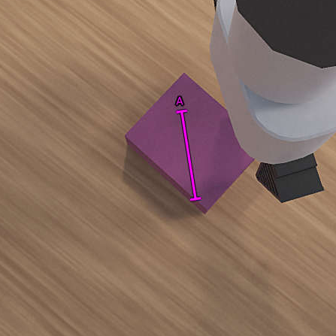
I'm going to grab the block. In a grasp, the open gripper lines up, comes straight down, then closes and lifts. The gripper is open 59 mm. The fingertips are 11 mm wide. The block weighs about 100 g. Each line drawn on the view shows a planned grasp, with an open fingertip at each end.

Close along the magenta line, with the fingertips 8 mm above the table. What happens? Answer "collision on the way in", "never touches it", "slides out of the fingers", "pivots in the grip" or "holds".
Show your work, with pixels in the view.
Open fingertips: (181, 111) and (195, 199)
Way in: a finger hits the block at (189, 97).
Answer: collision on the way in
